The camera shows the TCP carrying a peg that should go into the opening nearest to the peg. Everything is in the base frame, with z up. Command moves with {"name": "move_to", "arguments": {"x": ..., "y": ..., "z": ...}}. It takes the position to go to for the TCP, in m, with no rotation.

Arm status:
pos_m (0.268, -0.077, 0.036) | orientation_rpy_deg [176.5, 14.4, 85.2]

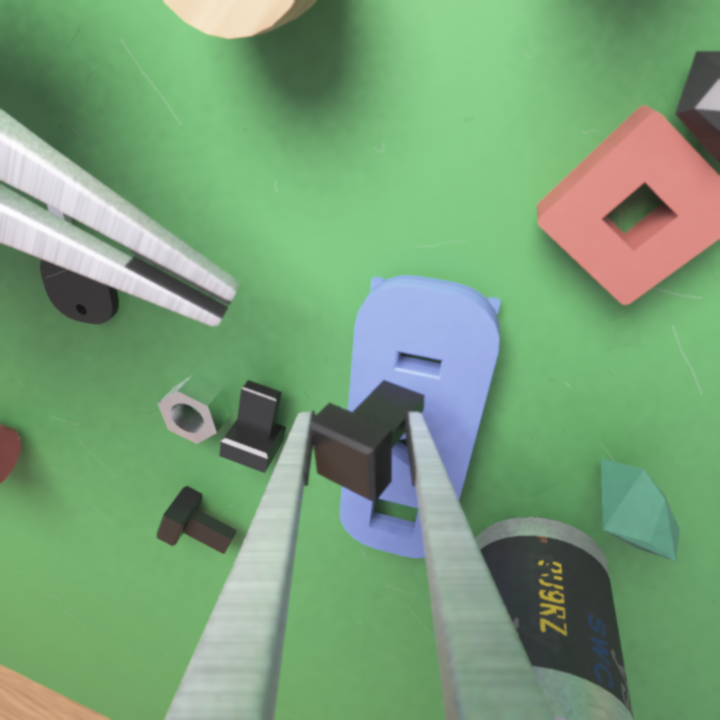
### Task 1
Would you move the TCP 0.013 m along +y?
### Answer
{"name": "move_to", "arguments": {"x": 0.268, "y": -0.064, "z": 0.036}}
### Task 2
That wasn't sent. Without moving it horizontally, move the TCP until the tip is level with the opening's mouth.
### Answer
{"name": "move_to", "arguments": {"x": 0.268, "y": -0.077, "z": 0.022}}
